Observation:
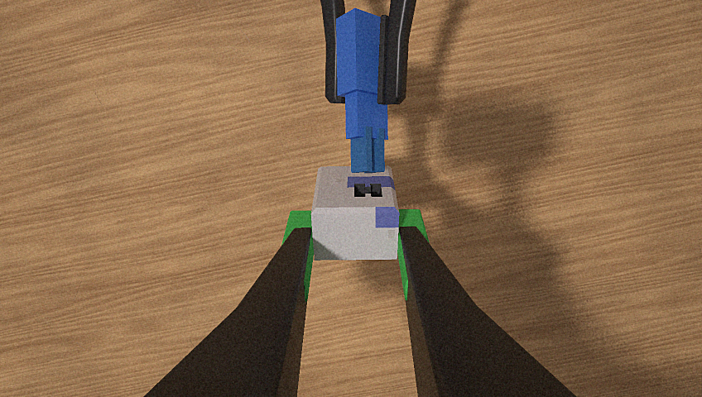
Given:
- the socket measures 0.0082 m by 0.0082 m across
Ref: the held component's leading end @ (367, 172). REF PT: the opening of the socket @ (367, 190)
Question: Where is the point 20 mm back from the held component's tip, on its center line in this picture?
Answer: (366, 105)
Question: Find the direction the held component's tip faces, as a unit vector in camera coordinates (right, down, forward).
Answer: [0.02, 1.00, -0.02]
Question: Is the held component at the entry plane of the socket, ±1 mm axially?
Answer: no
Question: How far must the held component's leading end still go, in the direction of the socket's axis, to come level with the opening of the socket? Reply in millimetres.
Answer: 7.3 mm
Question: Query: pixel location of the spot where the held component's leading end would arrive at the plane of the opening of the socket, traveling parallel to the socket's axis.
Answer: (367, 193)
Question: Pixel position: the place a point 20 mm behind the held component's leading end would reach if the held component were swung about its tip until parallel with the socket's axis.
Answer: (368, 107)
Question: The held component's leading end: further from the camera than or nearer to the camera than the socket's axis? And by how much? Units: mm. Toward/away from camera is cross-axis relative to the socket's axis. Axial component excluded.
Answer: 2.1 mm nearer
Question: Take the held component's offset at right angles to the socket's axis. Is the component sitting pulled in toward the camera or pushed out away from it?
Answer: Pulled in toward the camera, 2.1 mm.
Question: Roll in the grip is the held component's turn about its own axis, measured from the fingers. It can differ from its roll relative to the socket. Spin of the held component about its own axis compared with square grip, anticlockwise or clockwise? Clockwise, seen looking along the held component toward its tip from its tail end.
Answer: clockwise
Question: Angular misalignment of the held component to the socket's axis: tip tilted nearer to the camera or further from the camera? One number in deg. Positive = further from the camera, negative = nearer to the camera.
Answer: -31
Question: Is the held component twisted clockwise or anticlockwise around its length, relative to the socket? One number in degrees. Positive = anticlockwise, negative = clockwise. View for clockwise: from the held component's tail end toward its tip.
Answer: 39
